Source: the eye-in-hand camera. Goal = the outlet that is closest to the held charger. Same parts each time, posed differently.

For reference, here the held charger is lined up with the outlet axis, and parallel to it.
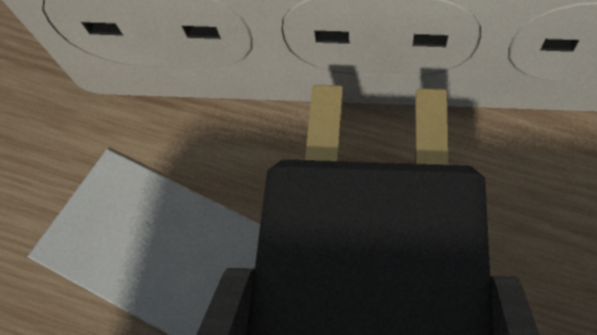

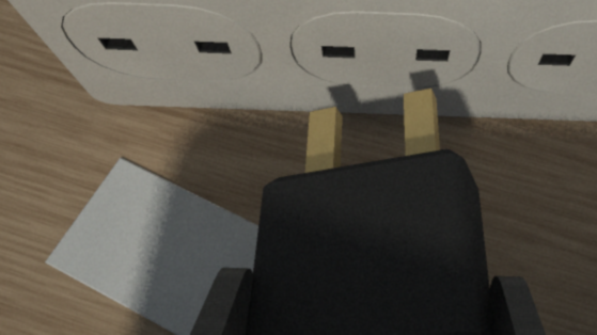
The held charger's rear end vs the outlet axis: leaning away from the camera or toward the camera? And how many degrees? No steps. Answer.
toward, 9 degrees

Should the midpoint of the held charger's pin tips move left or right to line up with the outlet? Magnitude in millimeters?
right, 2.6 mm

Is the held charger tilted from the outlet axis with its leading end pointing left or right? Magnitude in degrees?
left, 2 degrees

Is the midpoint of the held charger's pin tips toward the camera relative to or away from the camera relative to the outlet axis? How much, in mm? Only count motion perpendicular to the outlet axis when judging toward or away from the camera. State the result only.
toward, 0.4 mm

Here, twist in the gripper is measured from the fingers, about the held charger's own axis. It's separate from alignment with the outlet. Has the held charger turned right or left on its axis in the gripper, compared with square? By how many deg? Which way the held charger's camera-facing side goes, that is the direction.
left, 20 degrees

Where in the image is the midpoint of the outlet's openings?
[385, 53]

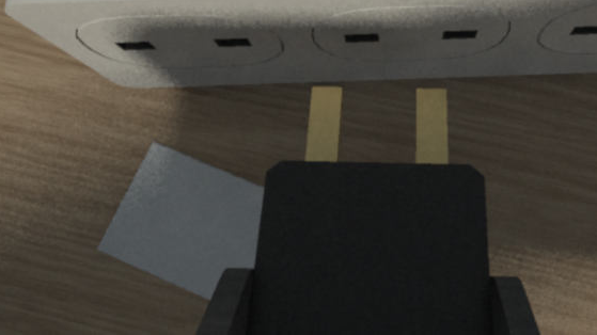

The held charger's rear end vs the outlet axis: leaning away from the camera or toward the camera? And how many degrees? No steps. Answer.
toward, 11 degrees

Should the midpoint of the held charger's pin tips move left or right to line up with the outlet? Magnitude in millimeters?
right, 7.3 mm

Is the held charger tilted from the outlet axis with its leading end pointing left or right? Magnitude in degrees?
right, 3 degrees

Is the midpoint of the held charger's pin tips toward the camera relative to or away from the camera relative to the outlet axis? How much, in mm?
toward, 3.2 mm

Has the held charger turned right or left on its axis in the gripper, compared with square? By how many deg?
left, 2 degrees

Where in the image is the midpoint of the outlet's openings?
[410, 36]

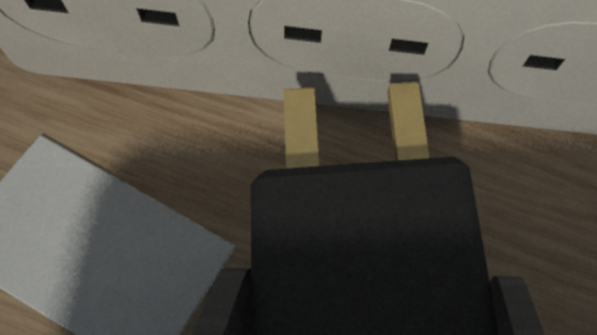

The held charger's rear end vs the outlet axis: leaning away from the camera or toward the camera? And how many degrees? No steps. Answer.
0 degrees

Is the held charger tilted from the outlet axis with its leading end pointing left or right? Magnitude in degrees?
left, 10 degrees

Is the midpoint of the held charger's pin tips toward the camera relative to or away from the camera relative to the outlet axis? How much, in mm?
away, 7.6 mm

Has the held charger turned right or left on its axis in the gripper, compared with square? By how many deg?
right, 5 degrees

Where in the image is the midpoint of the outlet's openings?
[355, 40]

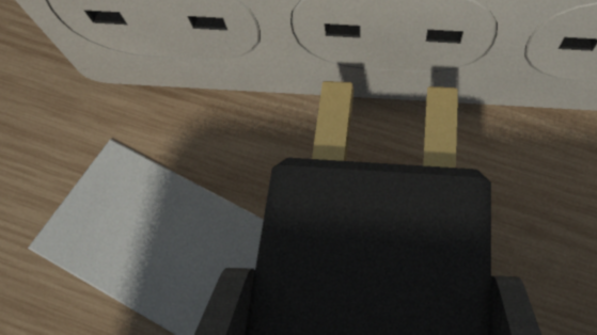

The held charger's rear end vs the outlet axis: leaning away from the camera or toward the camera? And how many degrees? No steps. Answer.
away, 1 degree

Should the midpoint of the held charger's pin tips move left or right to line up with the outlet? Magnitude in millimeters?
right, 0.1 mm

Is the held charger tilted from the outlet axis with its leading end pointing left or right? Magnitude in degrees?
right, 2 degrees

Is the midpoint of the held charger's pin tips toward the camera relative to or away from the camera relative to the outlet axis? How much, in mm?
away, 2.9 mm

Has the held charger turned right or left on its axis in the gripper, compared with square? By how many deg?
left, 4 degrees

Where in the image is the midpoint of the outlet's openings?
[393, 33]

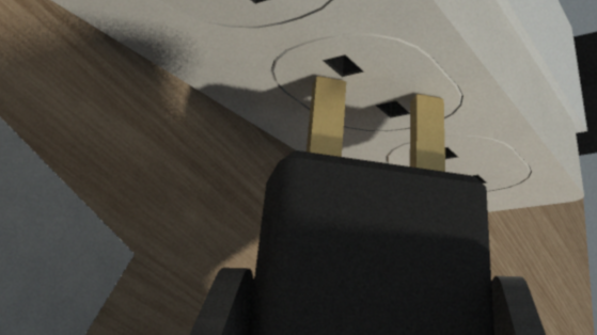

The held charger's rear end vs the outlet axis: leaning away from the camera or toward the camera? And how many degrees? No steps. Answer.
away, 1 degree

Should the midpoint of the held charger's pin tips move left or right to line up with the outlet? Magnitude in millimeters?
left, 2.0 mm

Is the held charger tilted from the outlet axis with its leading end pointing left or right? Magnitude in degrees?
0 degrees

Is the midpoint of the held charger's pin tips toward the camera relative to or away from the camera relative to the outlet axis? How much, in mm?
toward, 0.3 mm

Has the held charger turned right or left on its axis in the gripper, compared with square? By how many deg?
right, 18 degrees

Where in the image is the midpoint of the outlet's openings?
[369, 89]

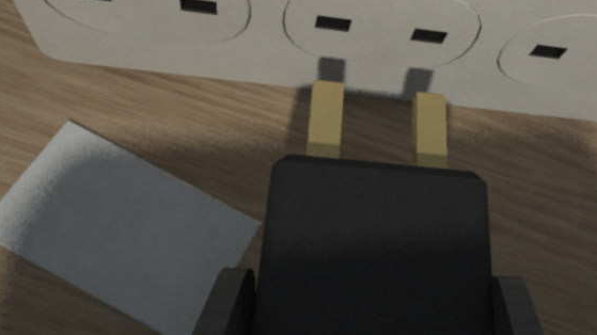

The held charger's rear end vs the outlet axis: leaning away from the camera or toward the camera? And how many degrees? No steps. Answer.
0 degrees

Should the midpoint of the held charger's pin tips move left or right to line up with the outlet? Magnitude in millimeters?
0.0 mm

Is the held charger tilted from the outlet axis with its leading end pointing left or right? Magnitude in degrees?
0 degrees

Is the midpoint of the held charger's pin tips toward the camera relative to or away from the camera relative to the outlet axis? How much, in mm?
away, 0.2 mm

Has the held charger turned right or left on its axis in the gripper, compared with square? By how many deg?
right, 10 degrees

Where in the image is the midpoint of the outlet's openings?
[381, 30]

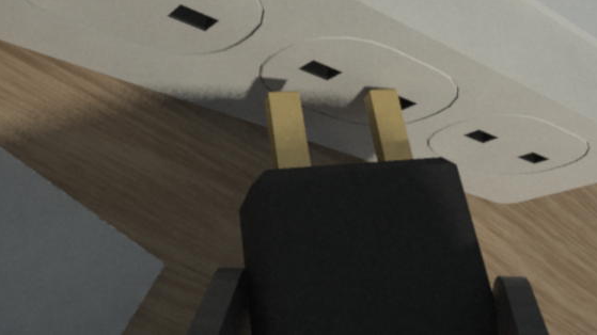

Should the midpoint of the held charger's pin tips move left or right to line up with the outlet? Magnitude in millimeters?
right, 6.1 mm

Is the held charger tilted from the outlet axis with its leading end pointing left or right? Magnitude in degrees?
left, 14 degrees

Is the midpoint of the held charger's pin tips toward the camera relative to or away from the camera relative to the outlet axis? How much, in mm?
toward, 2.7 mm

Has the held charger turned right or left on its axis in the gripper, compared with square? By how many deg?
right, 19 degrees

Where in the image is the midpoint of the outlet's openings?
[360, 87]
